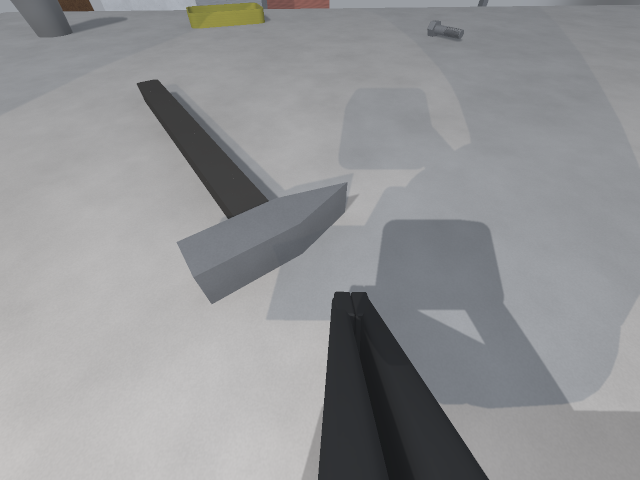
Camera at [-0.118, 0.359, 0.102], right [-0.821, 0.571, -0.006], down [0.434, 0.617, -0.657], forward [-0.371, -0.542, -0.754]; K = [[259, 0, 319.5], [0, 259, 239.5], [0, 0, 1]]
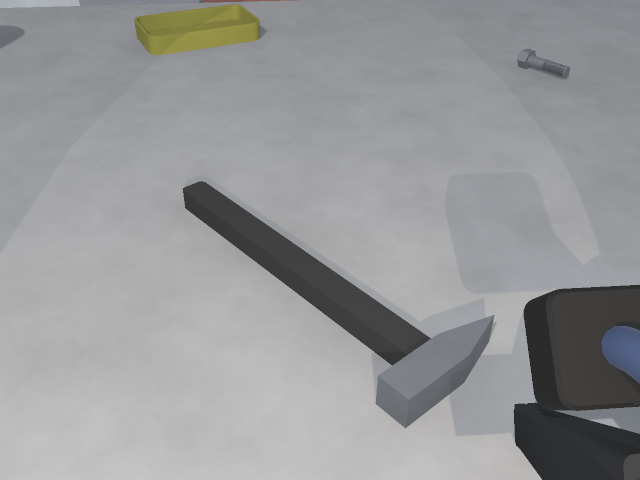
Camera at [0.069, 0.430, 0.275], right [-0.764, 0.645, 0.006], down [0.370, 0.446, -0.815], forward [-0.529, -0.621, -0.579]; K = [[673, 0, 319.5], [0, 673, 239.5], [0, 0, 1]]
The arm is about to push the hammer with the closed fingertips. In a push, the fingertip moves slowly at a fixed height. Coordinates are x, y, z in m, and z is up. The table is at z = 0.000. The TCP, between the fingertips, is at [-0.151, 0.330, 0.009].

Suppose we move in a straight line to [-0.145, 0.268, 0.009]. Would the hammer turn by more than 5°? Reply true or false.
false
